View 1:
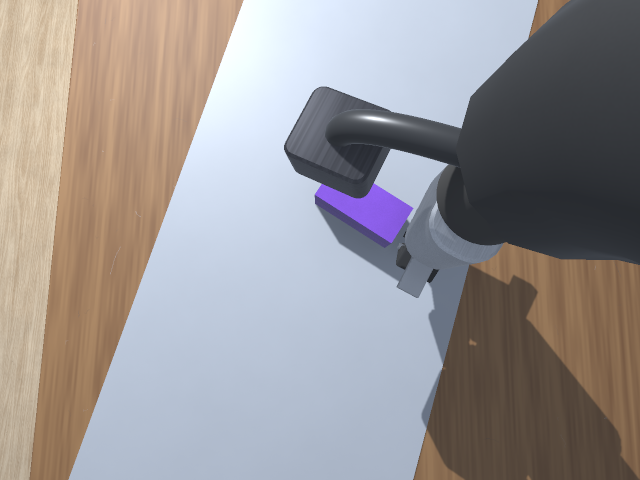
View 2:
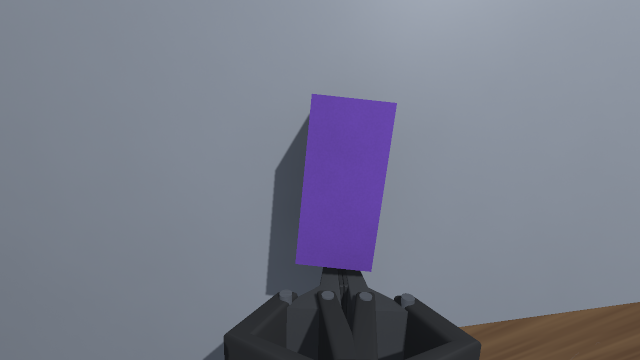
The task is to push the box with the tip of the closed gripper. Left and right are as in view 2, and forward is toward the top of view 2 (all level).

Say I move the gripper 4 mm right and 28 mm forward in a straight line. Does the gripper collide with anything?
Yes.
